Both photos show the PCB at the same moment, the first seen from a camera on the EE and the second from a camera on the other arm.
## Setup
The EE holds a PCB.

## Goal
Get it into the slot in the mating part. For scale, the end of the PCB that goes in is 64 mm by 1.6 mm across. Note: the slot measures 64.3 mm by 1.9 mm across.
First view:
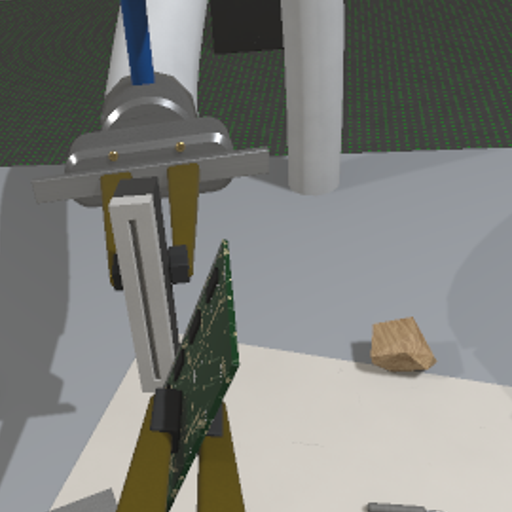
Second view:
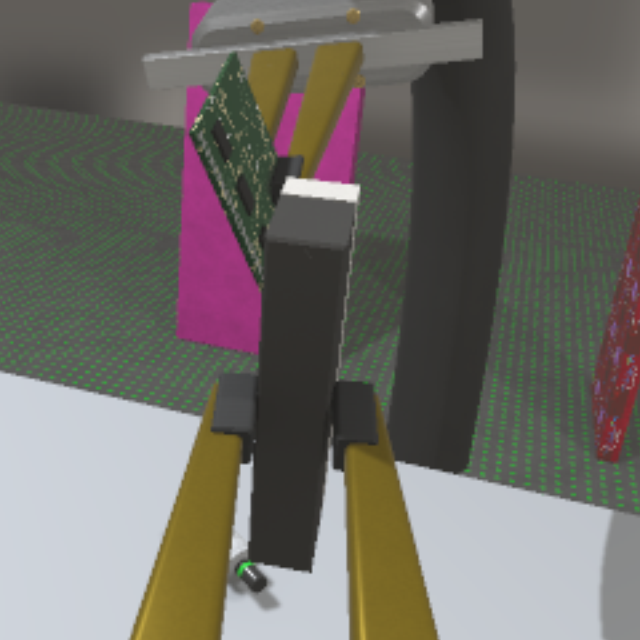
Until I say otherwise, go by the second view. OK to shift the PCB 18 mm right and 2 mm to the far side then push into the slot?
Not yet. Swing the PCB's back end 3° right, pivoting on its leading end. Turn it 25° counterclockwise, as seen from its back end. Then make that move, and slide it straight in.
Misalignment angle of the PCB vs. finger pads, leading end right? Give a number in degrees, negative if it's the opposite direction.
1
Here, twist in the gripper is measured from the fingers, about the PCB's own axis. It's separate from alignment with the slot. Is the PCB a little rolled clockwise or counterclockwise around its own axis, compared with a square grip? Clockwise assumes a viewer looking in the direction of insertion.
clockwise
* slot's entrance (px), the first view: (145, 307)
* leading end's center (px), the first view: (188, 330)
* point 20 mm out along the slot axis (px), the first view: (137, 339)
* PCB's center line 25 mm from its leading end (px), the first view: (187, 380)
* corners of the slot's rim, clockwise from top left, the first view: (129, 223), (135, 223), (159, 378), (154, 378)
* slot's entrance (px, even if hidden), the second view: (308, 352)
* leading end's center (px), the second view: (248, 259)
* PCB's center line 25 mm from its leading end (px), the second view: (262, 211)
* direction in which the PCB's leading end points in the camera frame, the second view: [-0.14, 0.54, -0.83]
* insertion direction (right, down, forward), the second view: [-0.20, 0.53, -0.83]
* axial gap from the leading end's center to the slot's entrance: 25 mm
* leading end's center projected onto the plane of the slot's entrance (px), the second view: (226, 317)
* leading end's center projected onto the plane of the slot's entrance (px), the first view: (193, 289)
